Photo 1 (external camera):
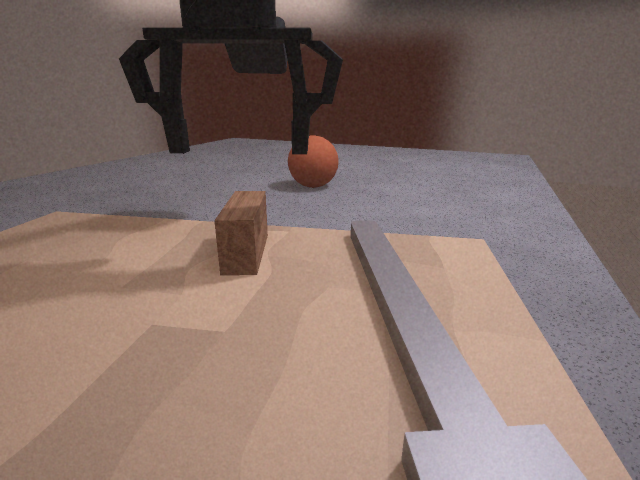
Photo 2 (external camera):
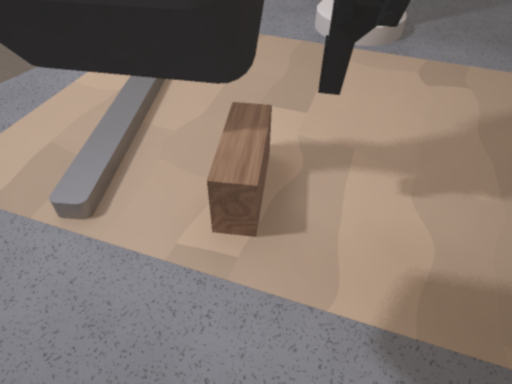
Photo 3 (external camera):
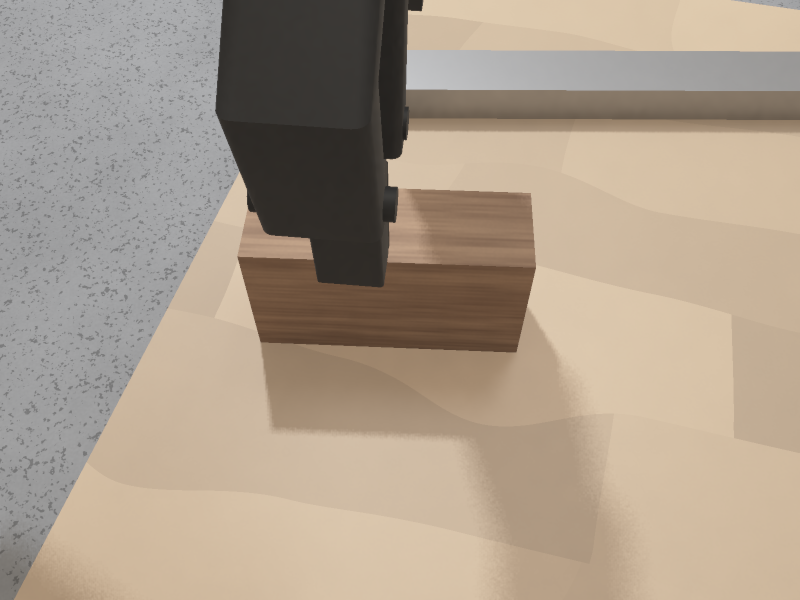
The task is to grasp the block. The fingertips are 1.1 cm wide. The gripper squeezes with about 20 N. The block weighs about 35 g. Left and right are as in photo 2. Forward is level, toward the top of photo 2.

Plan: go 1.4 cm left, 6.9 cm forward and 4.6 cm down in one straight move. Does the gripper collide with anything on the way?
No.
